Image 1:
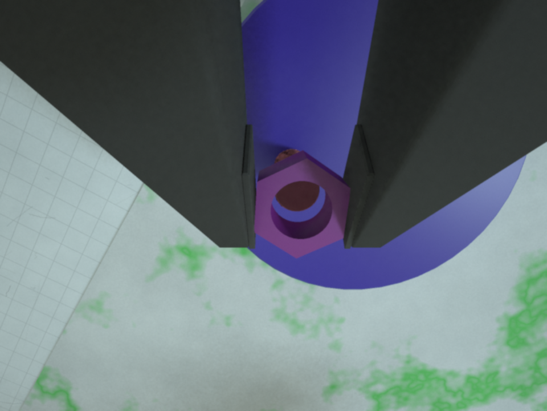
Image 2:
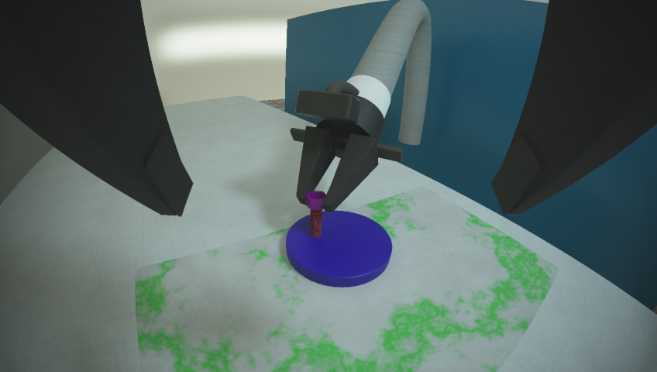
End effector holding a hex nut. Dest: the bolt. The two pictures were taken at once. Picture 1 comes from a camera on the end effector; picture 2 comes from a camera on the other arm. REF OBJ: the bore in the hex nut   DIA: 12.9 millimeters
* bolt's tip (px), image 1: [297, 190]
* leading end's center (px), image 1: [298, 196]
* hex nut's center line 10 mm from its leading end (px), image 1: [301, 210]
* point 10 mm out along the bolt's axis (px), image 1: [300, 203]
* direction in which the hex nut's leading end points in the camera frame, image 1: [0.00, -0.32, 0.95]
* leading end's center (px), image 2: [316, 204]
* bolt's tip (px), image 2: [316, 210]
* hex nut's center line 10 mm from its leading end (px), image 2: [316, 195]
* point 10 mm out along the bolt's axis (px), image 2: [316, 201]
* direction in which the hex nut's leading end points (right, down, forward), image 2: [-0.05, 0.89, 0.46]
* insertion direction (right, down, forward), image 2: [-0.05, 0.89, 0.46]
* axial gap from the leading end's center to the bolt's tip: 6 mm
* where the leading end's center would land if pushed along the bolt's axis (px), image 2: [316, 210]
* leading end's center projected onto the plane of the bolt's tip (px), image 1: [296, 189]

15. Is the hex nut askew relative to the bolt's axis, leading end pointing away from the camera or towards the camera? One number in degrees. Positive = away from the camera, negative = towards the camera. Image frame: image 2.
0.0

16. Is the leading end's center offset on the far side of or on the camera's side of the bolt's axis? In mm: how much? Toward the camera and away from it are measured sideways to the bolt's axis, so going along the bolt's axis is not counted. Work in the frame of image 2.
0 mm
